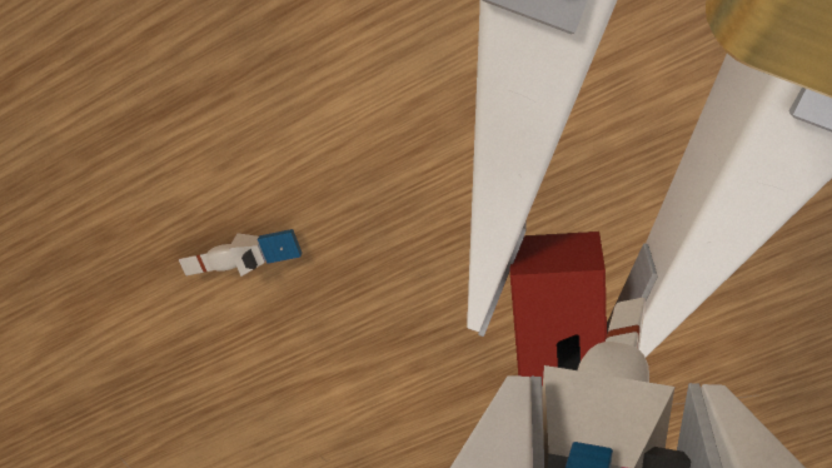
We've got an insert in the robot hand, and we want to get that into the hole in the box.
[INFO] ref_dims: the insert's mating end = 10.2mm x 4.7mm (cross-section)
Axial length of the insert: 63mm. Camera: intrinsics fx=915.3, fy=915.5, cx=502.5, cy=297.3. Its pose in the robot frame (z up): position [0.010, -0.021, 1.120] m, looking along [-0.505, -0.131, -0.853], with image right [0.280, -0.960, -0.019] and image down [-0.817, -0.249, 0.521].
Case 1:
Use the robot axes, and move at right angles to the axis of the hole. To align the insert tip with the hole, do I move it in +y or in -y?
-y

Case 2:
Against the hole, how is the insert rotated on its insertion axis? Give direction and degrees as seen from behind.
Clockwise 7°

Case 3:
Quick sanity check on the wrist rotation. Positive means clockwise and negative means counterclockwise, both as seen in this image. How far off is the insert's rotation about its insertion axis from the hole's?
7°

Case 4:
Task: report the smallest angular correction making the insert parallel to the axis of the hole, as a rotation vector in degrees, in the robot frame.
[13, -2, 0]

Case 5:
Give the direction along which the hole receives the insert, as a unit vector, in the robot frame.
[0.00, 0.00, -1.00]

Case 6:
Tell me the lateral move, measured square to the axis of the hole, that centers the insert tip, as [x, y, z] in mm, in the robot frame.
[-33.2, -2.8, 0.0]

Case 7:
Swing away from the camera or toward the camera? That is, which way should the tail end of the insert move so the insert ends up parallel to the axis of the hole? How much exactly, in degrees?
away, 7°

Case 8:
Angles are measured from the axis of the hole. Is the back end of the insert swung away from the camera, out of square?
No

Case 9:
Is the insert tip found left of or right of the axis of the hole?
right

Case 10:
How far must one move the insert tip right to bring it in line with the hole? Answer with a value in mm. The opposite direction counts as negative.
-11.4

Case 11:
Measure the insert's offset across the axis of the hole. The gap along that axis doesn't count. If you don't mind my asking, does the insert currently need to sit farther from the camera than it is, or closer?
farther

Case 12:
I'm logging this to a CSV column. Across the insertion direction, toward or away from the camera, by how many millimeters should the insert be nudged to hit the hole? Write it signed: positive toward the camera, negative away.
-31.3

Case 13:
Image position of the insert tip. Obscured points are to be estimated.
[628, 323]

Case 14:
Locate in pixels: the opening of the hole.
[568, 355]

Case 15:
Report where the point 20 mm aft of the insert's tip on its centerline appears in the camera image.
[612, 387]

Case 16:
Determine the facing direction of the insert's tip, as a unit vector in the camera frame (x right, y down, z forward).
[0.23, -0.43, 0.87]

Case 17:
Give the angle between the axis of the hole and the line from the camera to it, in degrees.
35°

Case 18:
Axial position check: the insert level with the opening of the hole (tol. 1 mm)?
no

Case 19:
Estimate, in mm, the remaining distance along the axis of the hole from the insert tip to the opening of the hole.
37.6 mm

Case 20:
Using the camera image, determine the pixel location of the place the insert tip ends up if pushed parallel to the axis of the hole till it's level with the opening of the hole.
[609, 217]

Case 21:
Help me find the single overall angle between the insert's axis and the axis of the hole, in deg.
13°
